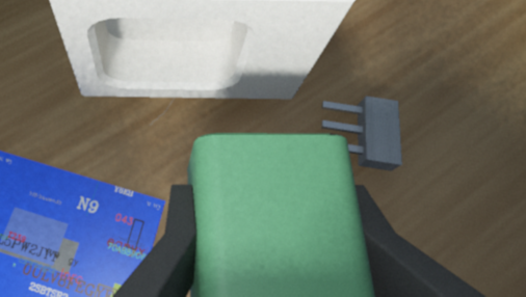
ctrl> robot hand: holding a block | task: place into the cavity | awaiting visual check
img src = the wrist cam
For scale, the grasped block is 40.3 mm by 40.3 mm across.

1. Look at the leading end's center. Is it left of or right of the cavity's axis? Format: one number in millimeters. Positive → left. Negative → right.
-25.9
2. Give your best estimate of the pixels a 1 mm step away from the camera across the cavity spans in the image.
1.5
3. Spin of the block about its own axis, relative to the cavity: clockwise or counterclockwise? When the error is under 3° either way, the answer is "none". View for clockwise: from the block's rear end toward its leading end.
none
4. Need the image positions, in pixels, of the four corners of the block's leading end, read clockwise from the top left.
(198, 132), (349, 133), (308, 171), (188, 171)
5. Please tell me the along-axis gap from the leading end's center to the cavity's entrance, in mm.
29.7
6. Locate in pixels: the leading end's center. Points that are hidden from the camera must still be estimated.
(259, 154)
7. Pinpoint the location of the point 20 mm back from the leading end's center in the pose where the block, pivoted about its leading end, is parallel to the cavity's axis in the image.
(265, 227)
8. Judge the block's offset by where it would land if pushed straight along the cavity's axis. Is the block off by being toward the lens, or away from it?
Away from the lens, 4.6 mm.
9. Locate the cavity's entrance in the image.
(169, 58)
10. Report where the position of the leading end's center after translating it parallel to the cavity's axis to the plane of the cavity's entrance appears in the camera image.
(252, 62)
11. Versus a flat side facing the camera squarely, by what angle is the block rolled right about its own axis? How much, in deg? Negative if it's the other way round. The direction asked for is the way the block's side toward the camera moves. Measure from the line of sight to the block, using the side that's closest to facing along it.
12
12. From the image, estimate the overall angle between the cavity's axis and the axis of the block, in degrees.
1
